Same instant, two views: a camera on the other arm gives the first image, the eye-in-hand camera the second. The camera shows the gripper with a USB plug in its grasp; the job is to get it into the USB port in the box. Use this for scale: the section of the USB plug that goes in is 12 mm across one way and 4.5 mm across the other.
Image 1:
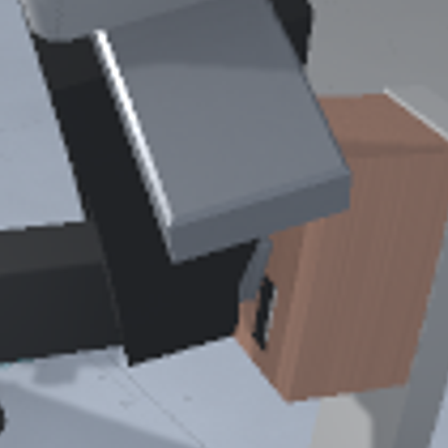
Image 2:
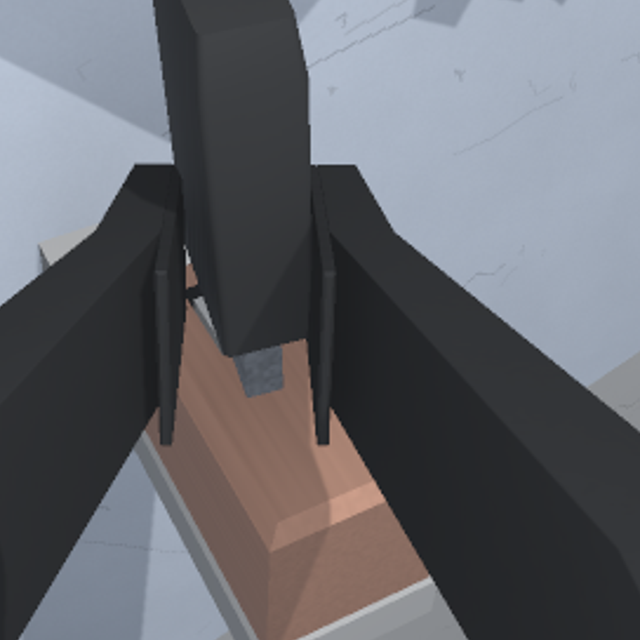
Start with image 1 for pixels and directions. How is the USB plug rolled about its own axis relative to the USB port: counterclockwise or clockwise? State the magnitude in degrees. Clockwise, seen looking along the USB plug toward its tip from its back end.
Clockwise, 11°
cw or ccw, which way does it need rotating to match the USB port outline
ccw
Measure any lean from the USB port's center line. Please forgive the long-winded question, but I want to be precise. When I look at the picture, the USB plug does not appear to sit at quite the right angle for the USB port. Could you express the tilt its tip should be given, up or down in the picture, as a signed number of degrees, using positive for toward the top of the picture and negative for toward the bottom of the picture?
-2°
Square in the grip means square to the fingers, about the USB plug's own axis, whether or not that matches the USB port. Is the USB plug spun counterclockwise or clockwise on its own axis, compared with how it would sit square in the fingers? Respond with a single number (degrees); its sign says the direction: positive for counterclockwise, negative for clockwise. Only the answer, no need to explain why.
16
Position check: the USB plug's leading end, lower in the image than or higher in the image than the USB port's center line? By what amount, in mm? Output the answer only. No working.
Higher, 8.1 mm
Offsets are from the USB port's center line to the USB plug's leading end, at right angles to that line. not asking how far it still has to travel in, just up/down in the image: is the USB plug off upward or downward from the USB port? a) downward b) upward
b
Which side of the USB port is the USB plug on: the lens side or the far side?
the lens side
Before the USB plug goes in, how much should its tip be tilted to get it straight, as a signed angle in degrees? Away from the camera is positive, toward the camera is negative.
-3°
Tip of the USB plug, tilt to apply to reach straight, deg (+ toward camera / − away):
3°
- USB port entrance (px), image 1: [264, 313]
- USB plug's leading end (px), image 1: [259, 263]
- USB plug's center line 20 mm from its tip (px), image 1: [148, 278]
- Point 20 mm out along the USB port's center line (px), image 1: [154, 325]
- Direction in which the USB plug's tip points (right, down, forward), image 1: [0.96, -0.10, 0.26]
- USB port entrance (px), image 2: [220, 316]
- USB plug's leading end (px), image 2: [251, 356]
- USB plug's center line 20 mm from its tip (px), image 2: [242, 238]
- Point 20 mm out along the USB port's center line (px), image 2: [218, 197]
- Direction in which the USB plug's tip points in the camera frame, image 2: [0.04, 0.67, 0.74]
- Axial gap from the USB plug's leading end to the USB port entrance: 3.1 mm
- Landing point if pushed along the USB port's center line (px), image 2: [251, 372]
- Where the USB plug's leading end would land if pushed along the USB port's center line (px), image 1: [276, 261]
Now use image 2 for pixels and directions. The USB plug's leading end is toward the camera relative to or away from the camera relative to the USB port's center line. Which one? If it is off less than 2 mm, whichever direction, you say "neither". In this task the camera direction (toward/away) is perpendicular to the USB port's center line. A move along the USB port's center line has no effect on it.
Toward
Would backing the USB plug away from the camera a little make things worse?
No
